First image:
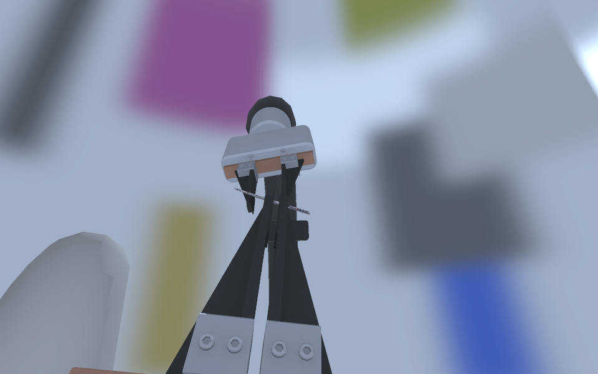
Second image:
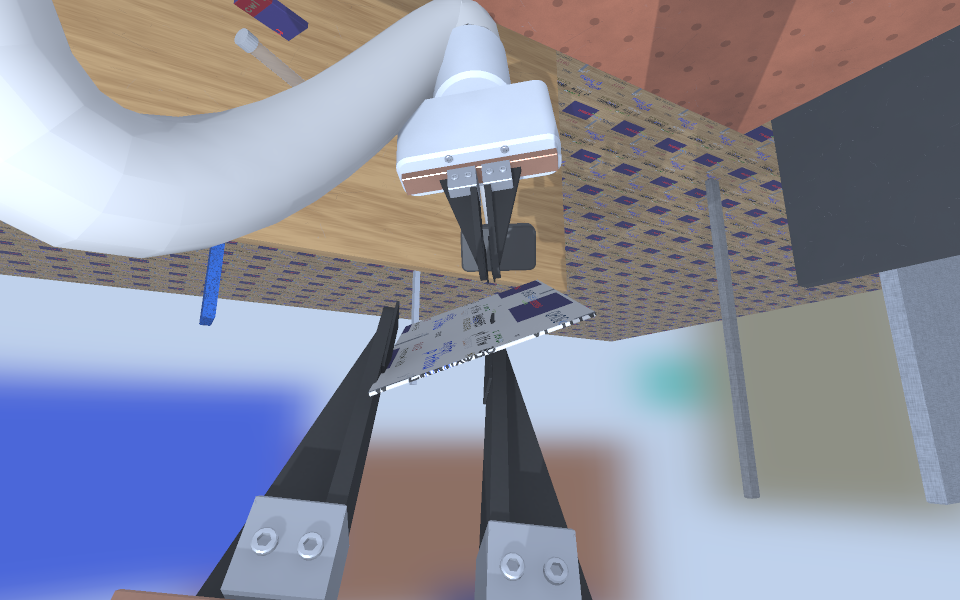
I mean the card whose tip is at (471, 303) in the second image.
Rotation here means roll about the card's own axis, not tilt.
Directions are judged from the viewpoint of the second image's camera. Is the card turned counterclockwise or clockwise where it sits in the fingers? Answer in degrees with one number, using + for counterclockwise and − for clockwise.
+27
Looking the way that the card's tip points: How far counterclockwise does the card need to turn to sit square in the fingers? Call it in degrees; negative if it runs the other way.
-27
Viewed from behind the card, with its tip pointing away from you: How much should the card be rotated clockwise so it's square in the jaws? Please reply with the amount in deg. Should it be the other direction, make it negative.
+27
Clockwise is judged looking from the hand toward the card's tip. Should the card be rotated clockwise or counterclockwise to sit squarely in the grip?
clockwise
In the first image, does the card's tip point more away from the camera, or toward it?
toward
